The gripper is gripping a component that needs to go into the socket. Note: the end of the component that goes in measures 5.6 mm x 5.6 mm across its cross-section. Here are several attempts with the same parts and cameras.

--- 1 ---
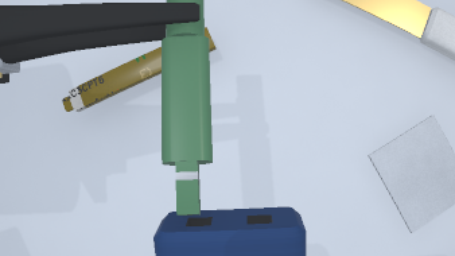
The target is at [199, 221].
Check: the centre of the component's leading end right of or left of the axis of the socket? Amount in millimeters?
left, 2.4 mm

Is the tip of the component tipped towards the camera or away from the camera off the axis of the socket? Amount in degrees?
towards, 21°
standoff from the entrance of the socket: 1.9 mm

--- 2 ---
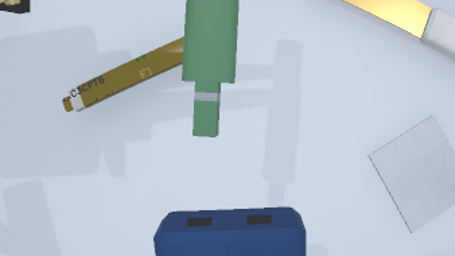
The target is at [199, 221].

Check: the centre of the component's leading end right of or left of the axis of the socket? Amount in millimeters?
right, 3.1 mm

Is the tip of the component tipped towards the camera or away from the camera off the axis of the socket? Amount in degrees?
towards, 4°
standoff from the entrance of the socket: 21.5 mm

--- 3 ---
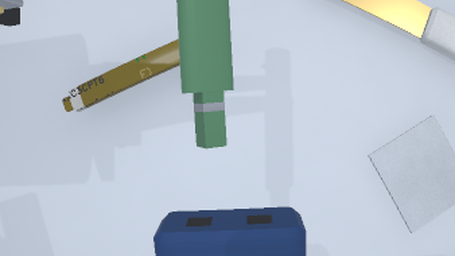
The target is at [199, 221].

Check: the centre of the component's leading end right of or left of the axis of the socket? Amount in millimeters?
right, 4.3 mm

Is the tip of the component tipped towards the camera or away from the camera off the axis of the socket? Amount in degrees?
towards, 3°
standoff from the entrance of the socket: 19.2 mm

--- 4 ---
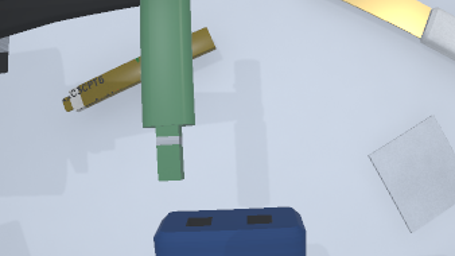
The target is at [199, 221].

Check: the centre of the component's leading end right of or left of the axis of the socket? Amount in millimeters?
left, 6.0 mm

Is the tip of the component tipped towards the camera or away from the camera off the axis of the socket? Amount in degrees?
towards, 12°
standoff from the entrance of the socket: 11.5 mm

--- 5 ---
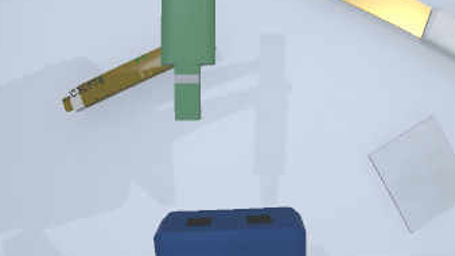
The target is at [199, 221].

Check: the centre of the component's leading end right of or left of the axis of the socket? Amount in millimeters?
left, 0.9 mm

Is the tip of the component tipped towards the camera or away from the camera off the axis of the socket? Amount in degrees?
towards, 6°
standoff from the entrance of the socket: 26.1 mm

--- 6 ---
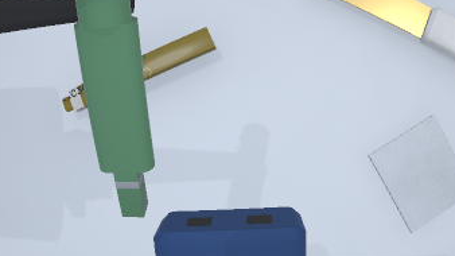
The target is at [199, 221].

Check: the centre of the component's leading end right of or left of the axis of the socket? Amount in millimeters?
left, 15.6 mm

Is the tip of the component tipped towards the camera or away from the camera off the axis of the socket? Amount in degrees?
away, 20°
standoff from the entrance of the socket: 4.8 mm

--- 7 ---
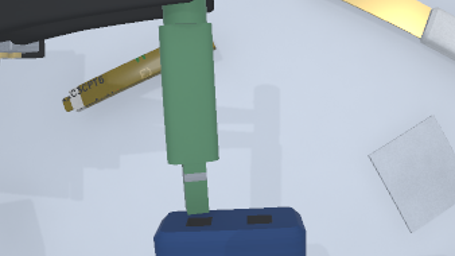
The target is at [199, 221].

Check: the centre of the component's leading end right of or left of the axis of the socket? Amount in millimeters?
left, 0.3 mm

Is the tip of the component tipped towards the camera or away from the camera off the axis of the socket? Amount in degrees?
0°
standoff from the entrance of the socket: 1.9 mm

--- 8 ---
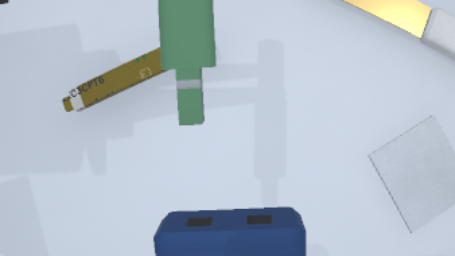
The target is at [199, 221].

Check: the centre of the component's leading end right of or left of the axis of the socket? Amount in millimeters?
0.0 mm

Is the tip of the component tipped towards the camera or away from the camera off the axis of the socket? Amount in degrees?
0°
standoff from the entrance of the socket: 25.1 mm
